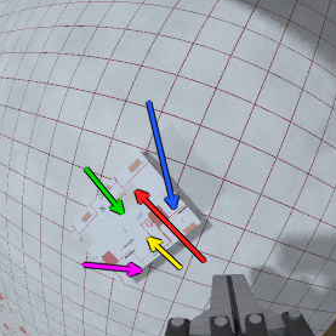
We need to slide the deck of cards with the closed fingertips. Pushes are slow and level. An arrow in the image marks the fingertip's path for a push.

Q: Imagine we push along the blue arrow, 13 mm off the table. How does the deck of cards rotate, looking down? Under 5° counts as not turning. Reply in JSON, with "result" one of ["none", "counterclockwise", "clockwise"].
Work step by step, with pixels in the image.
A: The push goes from (148, 102) to (173, 207).
In the image, it goes mostly down.
The center of mass is at (130, 222).
The push's line passes right of the center of mass.
Pushing down, right of the center of mass, turns it clockwise.
Answer: {"result": "clockwise"}
